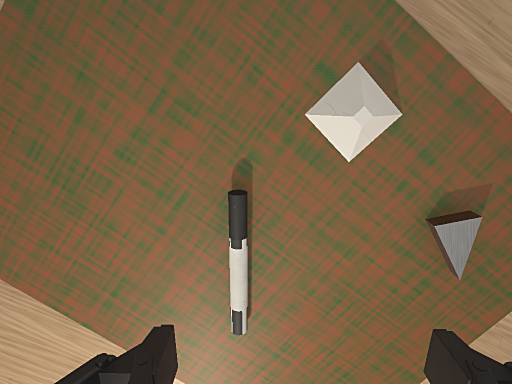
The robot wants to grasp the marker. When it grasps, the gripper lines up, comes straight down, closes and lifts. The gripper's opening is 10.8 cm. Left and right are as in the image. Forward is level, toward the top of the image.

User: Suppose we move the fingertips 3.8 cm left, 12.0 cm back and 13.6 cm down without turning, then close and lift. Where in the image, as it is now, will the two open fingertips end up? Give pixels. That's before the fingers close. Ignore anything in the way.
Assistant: (185, 332) and (294, 334)

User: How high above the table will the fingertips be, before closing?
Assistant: 0.7 cm

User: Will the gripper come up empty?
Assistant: No
